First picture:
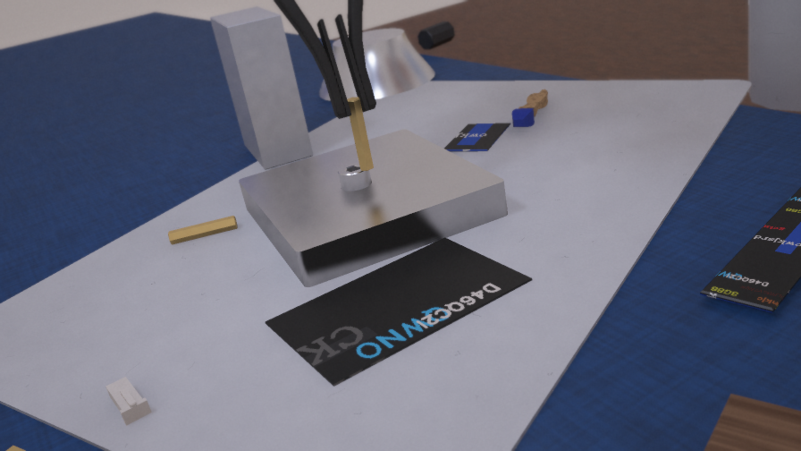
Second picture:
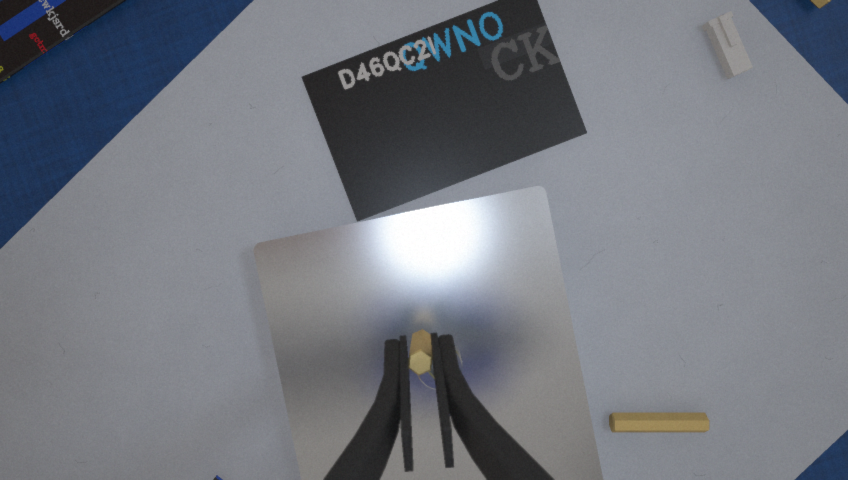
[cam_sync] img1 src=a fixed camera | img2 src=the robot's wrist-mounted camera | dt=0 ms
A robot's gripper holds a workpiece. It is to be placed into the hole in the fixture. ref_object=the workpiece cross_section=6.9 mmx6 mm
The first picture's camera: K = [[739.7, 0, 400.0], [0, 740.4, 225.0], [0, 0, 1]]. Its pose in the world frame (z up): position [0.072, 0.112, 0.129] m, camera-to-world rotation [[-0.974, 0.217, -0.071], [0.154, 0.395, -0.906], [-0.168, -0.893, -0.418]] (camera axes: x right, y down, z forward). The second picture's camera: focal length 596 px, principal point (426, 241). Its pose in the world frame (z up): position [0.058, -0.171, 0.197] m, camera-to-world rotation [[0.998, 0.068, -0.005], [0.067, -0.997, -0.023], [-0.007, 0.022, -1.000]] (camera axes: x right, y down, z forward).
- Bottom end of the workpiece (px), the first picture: (367, 168)
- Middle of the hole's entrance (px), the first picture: (352, 168)
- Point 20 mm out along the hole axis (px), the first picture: (344, 127)
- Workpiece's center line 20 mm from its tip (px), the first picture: (358, 126)
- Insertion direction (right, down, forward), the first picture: [0.17, 0.89, 0.42]
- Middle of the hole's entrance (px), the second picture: (439, 367)
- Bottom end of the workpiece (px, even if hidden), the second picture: (421, 339)
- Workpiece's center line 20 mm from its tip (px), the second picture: (420, 352)
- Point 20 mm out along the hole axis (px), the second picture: (440, 383)
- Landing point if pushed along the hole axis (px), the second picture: (421, 339)
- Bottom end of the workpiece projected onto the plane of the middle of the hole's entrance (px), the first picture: (367, 171)
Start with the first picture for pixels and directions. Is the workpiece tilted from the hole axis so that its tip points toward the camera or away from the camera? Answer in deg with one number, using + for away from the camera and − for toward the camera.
1
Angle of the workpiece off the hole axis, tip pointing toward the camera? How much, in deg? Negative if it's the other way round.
-1
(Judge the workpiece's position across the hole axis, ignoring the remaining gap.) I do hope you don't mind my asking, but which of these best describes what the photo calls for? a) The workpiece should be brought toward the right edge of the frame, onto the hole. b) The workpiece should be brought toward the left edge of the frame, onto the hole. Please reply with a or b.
b
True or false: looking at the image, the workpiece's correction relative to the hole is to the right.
False
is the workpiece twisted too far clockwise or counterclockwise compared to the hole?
counterclockwise
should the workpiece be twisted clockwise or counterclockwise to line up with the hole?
clockwise
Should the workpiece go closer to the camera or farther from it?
Farther
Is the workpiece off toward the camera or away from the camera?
toward the camera
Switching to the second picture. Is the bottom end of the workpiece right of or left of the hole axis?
Left
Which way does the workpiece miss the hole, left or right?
left
